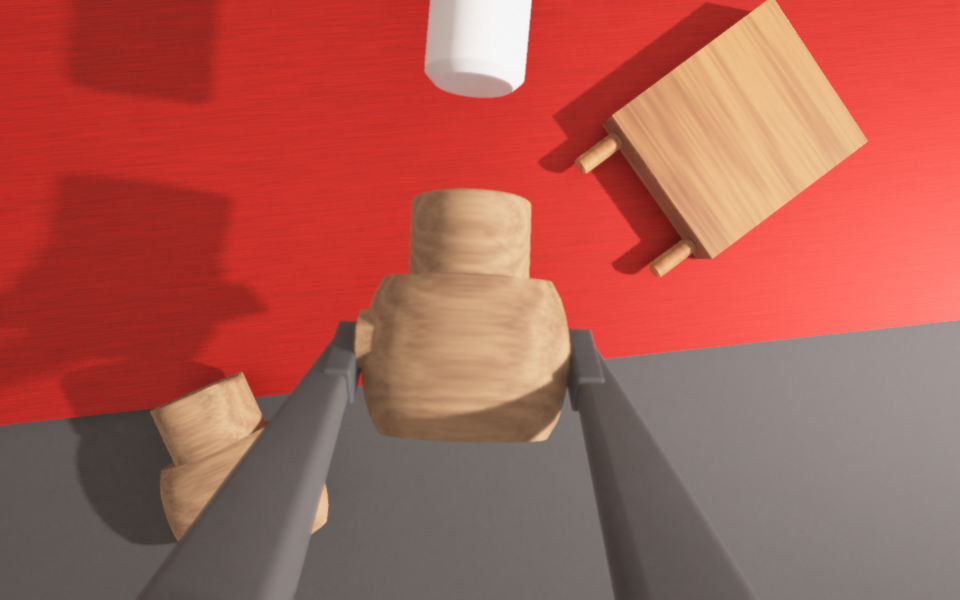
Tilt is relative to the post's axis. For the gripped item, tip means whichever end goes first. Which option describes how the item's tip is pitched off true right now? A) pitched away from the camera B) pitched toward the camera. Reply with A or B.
A
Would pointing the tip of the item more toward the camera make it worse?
No
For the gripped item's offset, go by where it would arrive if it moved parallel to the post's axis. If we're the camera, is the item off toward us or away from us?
away from us
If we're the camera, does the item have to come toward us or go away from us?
toward us
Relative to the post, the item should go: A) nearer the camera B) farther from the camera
A
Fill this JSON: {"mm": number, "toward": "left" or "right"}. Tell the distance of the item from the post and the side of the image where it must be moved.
{"mm": 1.8, "toward": "left"}
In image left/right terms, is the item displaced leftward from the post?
No
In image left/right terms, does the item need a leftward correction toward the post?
Yes
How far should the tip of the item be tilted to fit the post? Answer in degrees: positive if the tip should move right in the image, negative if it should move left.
+2.8°
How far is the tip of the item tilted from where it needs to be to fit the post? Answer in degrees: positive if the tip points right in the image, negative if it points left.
-2.8°
